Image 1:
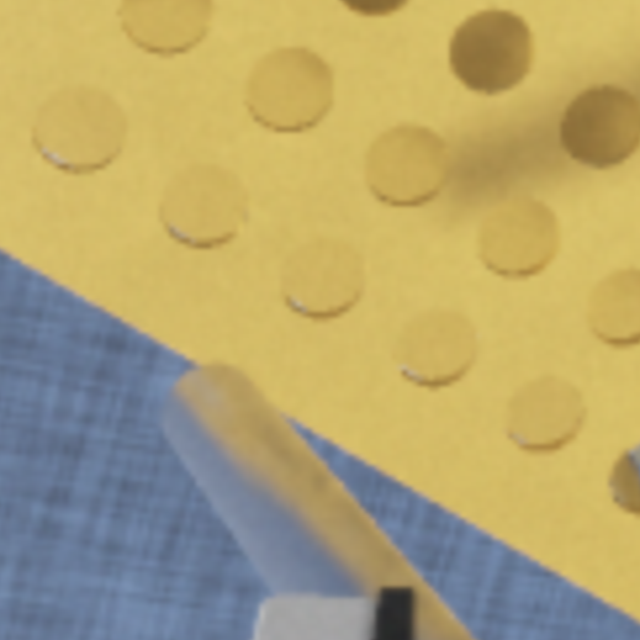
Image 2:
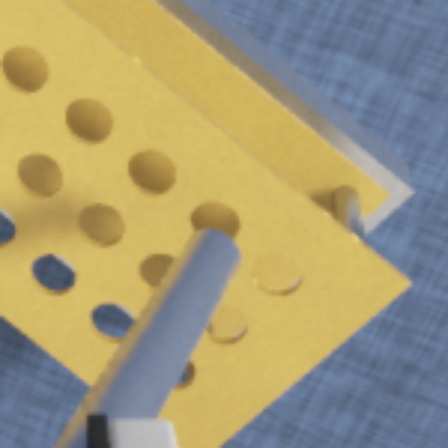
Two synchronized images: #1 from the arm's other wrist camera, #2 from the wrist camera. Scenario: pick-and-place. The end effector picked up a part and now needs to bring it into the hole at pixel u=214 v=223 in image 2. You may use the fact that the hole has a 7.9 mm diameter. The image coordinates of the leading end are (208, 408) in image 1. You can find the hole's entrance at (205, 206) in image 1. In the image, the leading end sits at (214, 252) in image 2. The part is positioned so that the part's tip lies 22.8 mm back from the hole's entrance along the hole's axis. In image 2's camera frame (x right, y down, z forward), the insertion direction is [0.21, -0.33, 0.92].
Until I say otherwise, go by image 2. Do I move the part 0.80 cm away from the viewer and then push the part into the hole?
No. Swing the part's back end 14.4° to the right and 4.2° toward the viewer, pivoting on its leading end. Then make that move, and push it straight in.
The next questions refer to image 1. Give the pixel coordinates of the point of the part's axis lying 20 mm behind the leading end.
(291, 515)
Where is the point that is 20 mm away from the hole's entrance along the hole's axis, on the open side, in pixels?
(212, 297)
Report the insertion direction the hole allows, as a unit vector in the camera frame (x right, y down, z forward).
[-0.20, -0.23, 0.95]
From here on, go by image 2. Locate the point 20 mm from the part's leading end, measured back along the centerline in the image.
(163, 338)
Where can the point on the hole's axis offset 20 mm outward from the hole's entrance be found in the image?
(207, 291)
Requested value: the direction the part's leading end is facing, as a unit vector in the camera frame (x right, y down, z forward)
[0.45, -0.36, 0.82]
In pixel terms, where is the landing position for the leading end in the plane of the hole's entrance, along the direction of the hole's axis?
(222, 178)
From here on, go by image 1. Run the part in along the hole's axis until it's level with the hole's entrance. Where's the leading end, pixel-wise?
(201, 290)
